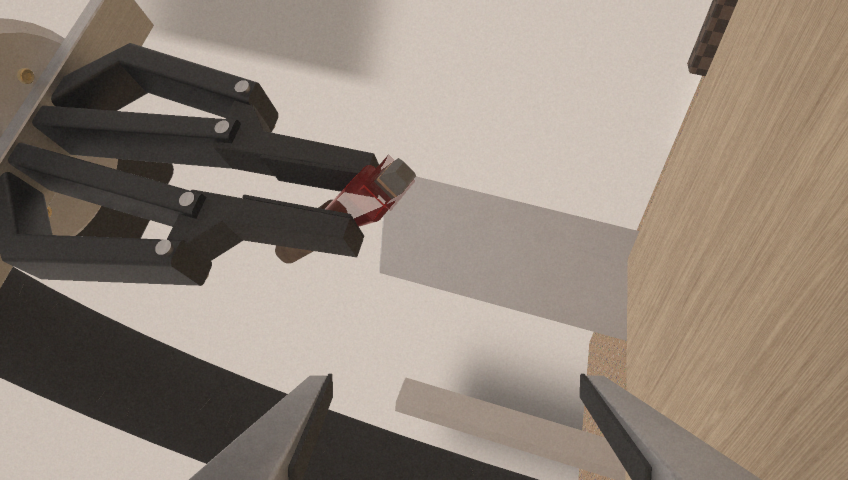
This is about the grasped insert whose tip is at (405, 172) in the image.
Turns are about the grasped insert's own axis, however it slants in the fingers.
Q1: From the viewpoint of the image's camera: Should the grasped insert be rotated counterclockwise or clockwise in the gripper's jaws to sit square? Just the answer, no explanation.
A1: counterclockwise

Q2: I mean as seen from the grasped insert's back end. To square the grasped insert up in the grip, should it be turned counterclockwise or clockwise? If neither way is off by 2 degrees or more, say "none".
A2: clockwise

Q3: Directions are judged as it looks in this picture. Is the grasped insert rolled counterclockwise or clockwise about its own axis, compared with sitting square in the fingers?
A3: clockwise
